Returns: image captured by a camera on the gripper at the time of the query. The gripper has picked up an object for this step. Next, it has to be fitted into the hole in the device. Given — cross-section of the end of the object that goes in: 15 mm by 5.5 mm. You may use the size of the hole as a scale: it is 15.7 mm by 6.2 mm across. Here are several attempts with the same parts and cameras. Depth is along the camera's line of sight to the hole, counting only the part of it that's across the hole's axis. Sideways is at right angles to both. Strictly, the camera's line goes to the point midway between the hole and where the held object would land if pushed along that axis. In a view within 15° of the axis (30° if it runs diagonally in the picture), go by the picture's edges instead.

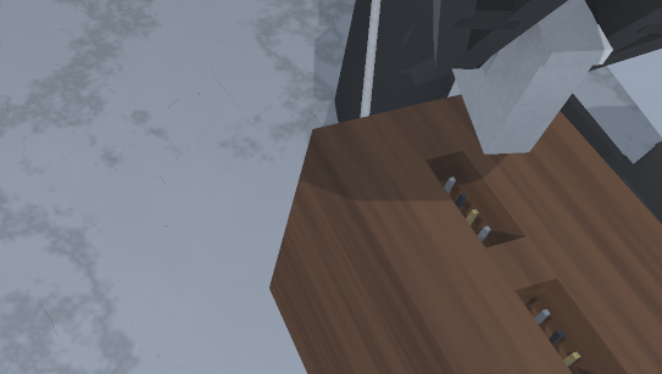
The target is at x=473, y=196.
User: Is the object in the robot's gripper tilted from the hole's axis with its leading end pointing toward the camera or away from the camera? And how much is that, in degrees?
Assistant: away, 3°
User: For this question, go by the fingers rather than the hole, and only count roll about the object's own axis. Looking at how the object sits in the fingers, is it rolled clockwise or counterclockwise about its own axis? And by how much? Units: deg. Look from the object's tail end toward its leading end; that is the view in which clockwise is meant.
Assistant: counterclockwise, 5°
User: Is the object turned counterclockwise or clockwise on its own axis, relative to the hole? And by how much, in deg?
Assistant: clockwise, 15°
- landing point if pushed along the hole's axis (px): x=453, y=167
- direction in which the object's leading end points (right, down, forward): [0.03, 0.53, 0.85]

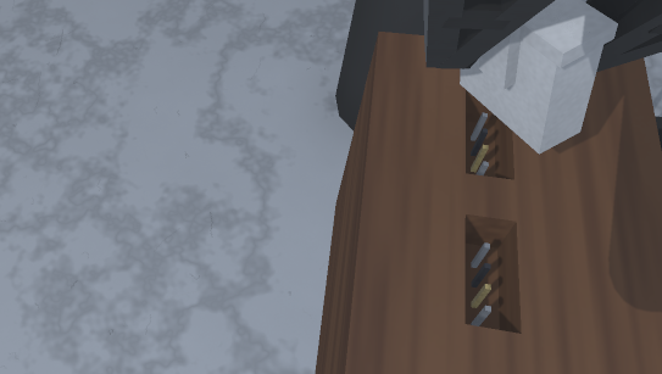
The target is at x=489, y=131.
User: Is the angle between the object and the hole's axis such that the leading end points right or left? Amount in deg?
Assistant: right, 13°
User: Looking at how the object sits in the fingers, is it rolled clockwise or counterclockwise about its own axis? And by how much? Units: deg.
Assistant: counterclockwise, 25°
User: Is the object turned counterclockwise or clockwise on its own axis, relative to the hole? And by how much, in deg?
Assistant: counterclockwise, 36°
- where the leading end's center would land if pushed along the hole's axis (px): x=495, y=146
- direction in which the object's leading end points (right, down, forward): [0.33, 0.53, 0.78]

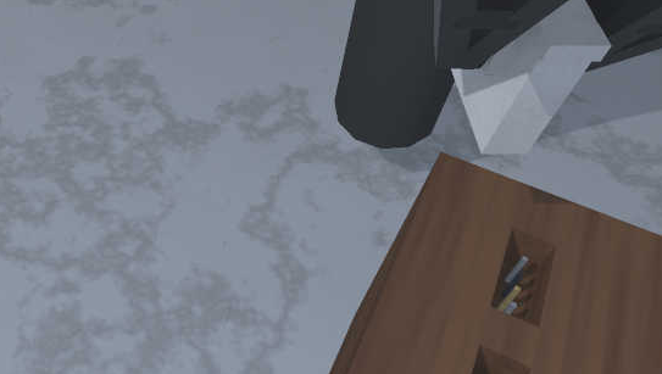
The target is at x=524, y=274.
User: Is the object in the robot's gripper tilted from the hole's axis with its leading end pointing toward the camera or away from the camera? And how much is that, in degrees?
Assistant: away, 6°
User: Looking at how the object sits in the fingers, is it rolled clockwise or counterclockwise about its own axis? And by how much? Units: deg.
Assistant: counterclockwise, 2°
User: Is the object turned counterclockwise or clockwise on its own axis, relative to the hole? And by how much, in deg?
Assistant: counterclockwise, 29°
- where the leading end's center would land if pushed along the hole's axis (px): x=434, y=201
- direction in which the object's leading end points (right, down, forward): [0.00, 0.57, 0.82]

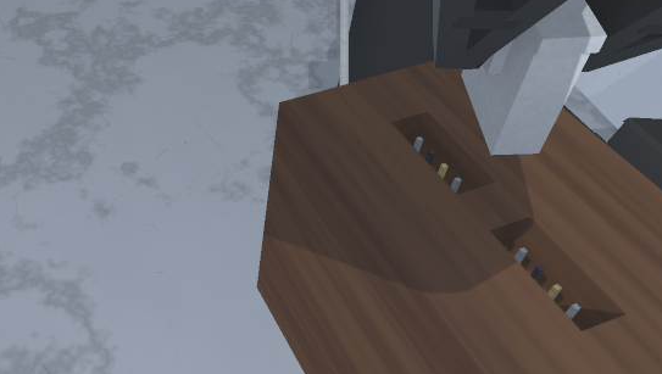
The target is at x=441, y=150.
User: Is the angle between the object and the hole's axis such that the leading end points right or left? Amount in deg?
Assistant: right, 1°
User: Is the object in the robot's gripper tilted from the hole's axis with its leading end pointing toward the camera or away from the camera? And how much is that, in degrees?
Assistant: away, 3°
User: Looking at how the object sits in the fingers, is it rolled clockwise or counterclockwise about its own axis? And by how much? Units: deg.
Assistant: 0°
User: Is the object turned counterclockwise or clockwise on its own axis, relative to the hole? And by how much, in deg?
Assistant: clockwise, 22°
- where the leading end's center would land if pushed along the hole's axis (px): x=474, y=162
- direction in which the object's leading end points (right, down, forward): [0.09, 0.62, 0.78]

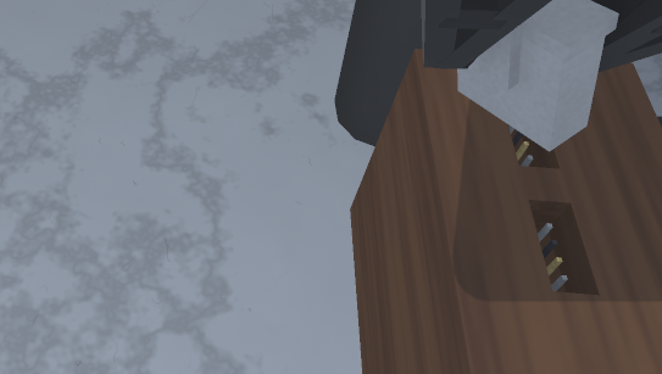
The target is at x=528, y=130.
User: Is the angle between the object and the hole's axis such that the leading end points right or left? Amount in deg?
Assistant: right, 17°
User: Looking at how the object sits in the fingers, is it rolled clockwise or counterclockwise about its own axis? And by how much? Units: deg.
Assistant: counterclockwise, 30°
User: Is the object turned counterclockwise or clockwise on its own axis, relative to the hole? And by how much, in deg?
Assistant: counterclockwise, 34°
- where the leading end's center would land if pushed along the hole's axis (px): x=463, y=196
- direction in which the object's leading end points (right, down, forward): [0.36, 0.55, 0.76]

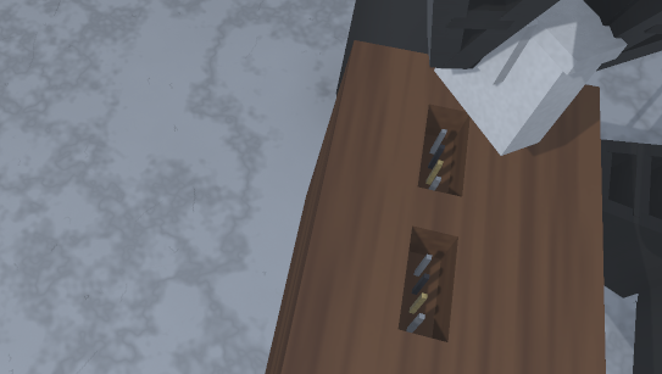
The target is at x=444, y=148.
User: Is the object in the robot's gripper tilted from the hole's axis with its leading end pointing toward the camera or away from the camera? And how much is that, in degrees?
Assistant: 0°
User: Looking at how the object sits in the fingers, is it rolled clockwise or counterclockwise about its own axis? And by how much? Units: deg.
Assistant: counterclockwise, 23°
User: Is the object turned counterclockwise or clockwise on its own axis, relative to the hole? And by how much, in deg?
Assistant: counterclockwise, 38°
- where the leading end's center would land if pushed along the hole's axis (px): x=449, y=161
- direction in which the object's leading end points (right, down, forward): [0.03, 0.49, 0.87]

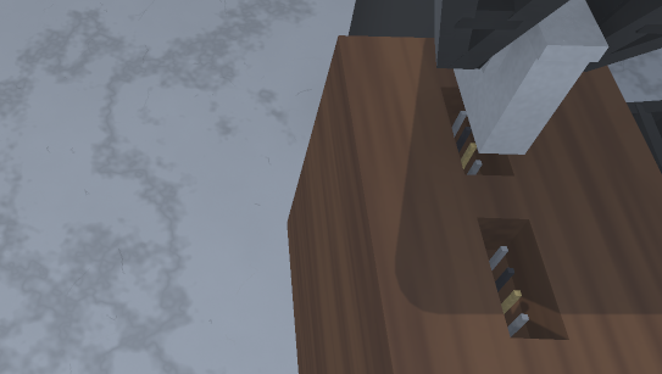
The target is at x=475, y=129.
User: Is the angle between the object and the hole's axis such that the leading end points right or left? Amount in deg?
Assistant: 0°
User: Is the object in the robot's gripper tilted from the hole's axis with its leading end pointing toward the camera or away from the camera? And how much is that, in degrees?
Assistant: 0°
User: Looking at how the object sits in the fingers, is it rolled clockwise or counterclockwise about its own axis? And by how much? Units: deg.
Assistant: 0°
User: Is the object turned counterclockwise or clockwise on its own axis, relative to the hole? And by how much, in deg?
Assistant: 0°
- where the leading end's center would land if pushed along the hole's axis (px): x=475, y=129
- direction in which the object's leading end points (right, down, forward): [0.00, 0.57, 0.82]

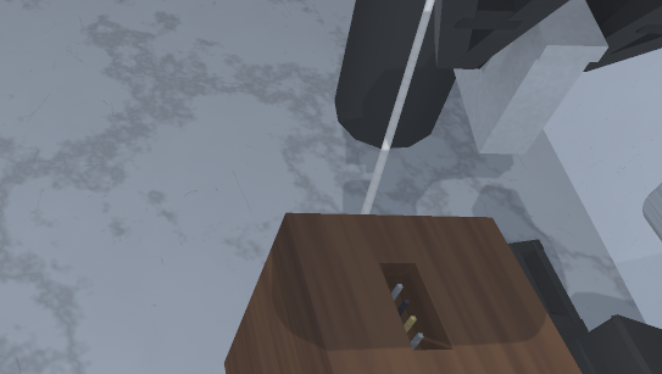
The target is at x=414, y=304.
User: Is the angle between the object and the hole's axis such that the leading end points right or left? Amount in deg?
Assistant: right, 2°
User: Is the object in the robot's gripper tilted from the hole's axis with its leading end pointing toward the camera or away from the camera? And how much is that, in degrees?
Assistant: away, 11°
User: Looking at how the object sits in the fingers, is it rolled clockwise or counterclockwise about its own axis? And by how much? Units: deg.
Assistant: 0°
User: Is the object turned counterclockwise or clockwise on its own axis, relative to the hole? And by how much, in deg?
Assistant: clockwise, 8°
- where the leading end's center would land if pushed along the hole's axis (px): x=395, y=251
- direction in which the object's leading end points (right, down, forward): [0.00, 0.57, 0.82]
